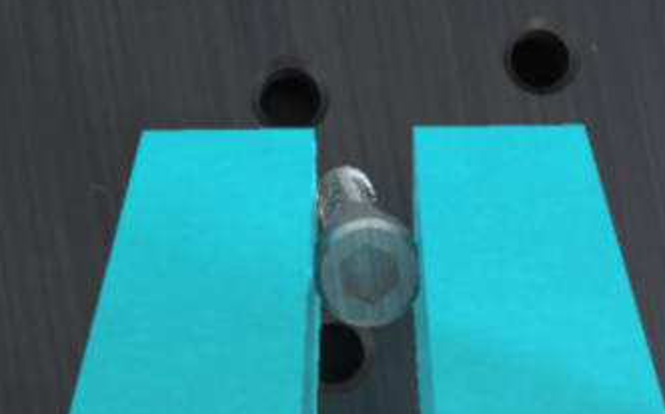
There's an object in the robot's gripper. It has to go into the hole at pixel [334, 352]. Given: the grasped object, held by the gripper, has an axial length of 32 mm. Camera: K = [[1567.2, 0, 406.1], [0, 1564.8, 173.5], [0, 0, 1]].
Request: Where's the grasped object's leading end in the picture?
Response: (343, 193)

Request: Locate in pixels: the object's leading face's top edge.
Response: (344, 166)

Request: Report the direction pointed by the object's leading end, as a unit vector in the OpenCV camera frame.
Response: [-0.10, -0.17, 0.98]

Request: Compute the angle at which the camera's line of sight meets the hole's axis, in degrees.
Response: 3.4°

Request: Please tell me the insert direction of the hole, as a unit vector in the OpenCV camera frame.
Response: [-0.10, 0.12, 0.99]

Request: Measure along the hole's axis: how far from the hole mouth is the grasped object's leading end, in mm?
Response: Hard to tell when looking along the axis: about 0 to 16 mm. A look from the side would help.

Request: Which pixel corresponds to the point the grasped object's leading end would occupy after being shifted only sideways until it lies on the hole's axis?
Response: (341, 352)

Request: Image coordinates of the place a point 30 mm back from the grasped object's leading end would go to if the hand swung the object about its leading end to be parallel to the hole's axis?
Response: (370, 147)

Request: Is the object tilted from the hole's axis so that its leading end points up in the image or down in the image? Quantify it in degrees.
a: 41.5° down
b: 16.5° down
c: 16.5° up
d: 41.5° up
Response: c

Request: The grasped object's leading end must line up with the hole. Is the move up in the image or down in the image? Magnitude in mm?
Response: Down, 14 mm

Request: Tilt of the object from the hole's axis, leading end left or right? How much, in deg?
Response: Right, 0.2°
